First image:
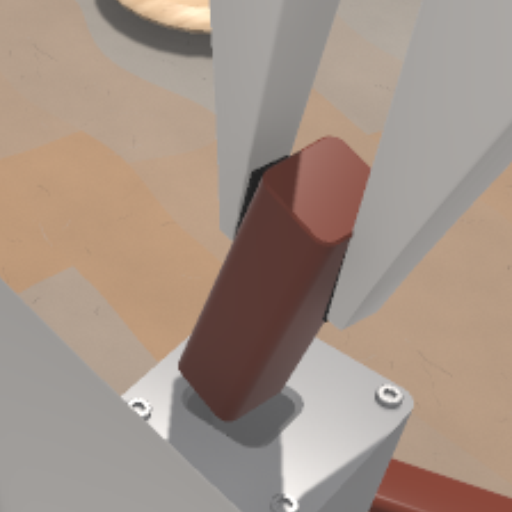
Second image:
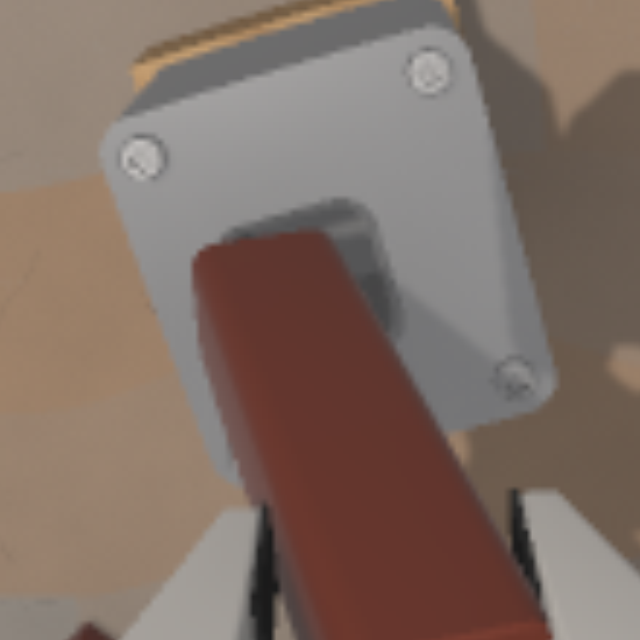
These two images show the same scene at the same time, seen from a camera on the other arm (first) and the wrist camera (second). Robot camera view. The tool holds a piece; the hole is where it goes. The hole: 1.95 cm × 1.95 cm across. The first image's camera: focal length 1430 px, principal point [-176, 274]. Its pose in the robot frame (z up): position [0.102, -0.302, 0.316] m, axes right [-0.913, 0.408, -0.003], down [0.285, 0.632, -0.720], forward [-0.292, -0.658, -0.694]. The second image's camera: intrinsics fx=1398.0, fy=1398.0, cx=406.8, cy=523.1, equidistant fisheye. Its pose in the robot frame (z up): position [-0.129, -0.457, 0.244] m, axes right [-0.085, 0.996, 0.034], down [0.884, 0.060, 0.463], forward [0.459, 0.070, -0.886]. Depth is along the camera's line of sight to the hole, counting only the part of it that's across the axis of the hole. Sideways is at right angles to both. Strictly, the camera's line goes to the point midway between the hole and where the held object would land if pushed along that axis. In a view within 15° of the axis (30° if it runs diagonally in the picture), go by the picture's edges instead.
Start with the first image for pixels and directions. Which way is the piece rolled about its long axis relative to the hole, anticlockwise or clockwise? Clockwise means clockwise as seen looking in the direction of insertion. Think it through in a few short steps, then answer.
Across its leading end, its midline runs from [205, 345] to [255, 405]
Matched to the hole, that would run from [199, 350] to [261, 400]
So it's rolled about 13° clockwise
Final answer: Clockwise

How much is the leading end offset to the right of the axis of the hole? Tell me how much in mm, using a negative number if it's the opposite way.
-4.2

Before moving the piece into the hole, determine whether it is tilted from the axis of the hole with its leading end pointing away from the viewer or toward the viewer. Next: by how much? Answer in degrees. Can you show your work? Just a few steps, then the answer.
If it were straight, the piece would be seen about 44° from end-on
It's seen about 29° from end-on
Its tail end leans 44 - 29 = 15° toward the viewer, so its leading end points away from the viewer
Final answer: 15 degrees away

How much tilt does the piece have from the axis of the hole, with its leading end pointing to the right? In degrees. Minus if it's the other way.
-6

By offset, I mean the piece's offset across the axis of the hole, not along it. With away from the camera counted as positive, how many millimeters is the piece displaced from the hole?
3.4 mm

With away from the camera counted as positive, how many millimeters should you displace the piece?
-3.4 mm
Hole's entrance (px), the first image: [242, 401]
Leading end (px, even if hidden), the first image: [230, 375]
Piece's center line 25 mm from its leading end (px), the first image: [256, 325]
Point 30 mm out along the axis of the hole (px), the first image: [270, 308]
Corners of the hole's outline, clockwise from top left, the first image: [181, 401], [230, 356], [303, 401], [255, 448]
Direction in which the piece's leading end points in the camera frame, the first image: [0.02, 0.49, 0.87]
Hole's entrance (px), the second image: [308, 291]
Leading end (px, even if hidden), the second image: [266, 300]
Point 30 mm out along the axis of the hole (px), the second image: [300, 375]
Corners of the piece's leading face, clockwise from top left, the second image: [192, 249], [330, 228], [336, 348], [205, 370]
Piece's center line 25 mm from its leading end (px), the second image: [309, 397]
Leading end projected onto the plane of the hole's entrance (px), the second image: [268, 291]
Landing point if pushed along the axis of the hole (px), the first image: [227, 385]
